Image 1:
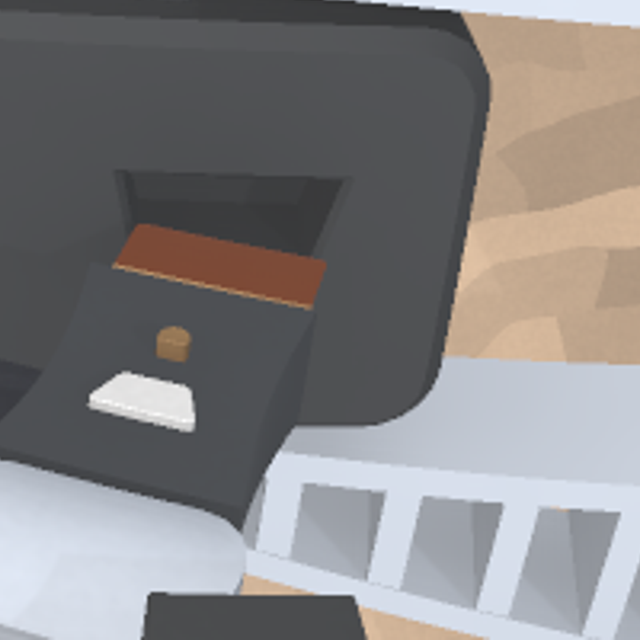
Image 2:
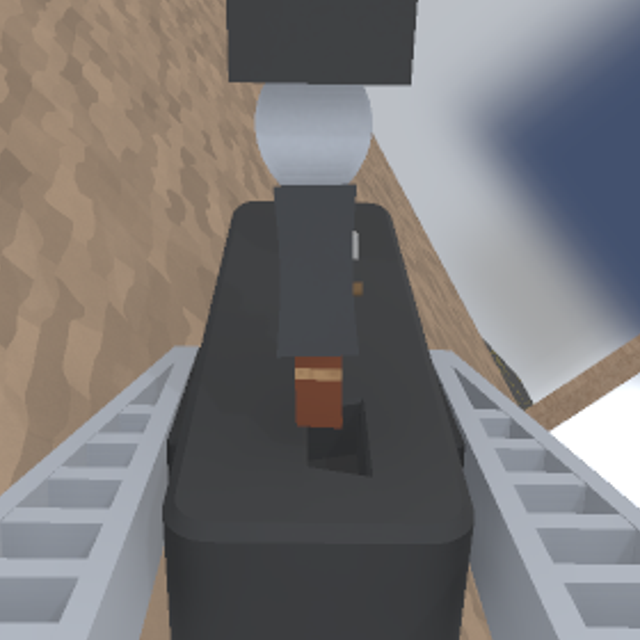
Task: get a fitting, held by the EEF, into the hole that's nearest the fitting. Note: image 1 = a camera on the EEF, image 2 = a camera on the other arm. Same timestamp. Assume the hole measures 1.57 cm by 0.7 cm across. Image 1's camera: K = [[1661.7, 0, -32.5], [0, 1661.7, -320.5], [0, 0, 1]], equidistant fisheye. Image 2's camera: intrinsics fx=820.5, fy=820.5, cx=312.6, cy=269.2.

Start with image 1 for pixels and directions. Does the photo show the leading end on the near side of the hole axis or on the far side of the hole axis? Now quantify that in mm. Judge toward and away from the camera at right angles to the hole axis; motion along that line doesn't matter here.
Far side, 2 mm
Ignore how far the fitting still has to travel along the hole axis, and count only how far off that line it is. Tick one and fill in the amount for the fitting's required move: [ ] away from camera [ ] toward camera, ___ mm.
Toward camera, 2 mm
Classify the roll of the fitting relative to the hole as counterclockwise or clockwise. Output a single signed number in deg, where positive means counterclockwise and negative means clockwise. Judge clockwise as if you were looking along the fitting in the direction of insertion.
0
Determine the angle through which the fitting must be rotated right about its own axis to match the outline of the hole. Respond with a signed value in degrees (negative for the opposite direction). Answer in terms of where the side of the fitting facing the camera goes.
0
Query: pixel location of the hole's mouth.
(229, 223)
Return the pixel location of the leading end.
(229, 271)
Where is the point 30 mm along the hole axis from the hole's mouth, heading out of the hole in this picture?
(262, 501)
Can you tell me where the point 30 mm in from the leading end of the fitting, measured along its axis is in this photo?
(91, 556)
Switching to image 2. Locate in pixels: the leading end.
(318, 413)
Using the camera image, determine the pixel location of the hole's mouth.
(335, 433)
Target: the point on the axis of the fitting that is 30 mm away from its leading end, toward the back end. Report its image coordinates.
(314, 168)
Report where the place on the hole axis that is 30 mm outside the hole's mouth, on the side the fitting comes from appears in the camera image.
(344, 206)
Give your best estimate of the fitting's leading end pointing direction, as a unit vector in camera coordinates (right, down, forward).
[0.02, 0.99, 0.10]
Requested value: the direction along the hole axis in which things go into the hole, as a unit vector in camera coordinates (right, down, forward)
[-0.02, 0.92, 0.40]
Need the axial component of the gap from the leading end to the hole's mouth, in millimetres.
3 mm
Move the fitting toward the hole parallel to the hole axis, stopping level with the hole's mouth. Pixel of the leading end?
(317, 433)
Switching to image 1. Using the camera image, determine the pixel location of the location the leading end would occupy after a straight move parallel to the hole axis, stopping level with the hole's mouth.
(226, 248)
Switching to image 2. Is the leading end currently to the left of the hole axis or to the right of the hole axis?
Left
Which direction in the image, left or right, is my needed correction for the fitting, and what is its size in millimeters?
Right, 2 mm
